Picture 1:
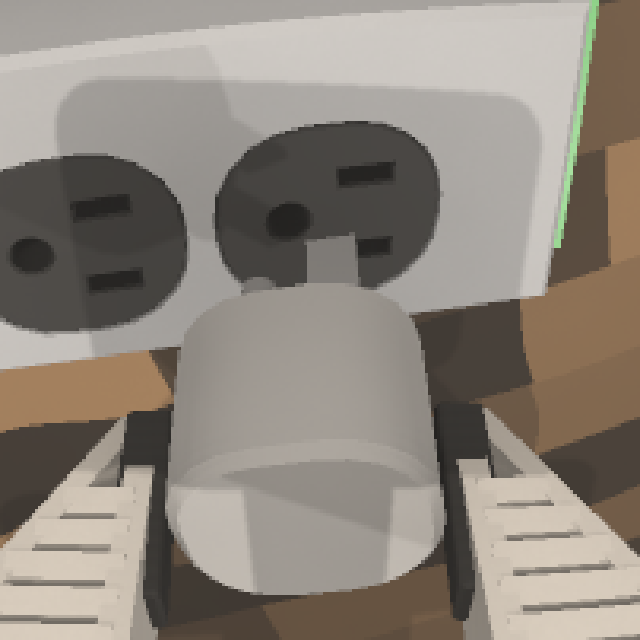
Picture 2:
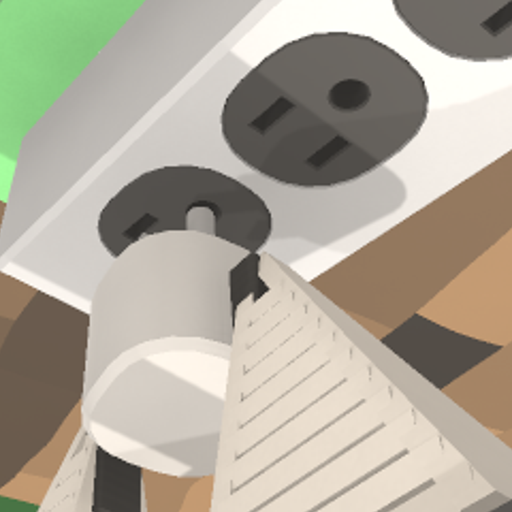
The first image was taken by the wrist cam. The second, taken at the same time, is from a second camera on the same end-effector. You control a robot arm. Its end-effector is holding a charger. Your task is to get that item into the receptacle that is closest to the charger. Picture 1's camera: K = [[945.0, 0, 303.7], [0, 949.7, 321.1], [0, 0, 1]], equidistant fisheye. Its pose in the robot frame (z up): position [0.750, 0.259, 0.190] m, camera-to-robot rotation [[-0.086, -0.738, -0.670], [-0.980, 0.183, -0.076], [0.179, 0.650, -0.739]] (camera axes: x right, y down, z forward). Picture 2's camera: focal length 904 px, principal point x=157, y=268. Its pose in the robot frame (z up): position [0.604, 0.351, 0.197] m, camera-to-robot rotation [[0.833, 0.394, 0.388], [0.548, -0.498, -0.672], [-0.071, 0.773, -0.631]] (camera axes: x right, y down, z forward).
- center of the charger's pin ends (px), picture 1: x=301, y=281
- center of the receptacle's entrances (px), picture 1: x=329, y=217
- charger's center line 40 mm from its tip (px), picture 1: x=307, y=530
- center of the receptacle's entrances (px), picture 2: x=183, y=229
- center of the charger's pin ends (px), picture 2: x=183, y=238
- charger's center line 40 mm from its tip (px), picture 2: x=186, y=415
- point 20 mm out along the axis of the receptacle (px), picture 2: x=177, y=313
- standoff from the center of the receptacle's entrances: 0.84 cm
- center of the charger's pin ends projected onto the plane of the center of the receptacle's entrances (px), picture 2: x=186, y=203
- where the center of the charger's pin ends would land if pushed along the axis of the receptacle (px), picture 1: x=290, y=244
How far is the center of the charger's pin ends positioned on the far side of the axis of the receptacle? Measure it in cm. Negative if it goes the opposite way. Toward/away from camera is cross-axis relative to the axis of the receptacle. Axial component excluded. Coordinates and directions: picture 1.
0.26
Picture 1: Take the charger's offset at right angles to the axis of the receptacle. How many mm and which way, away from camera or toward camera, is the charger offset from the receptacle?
2.6 mm away from the camera.
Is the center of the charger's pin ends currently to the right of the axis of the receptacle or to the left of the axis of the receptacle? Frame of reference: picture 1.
left
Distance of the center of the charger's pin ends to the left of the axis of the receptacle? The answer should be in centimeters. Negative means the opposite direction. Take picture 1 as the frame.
0.65
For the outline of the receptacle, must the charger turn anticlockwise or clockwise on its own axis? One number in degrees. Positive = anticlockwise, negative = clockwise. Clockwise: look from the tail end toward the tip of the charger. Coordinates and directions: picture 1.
-9.2
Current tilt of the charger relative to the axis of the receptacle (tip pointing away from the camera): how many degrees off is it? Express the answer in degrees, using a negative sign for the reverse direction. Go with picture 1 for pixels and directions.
-0.5
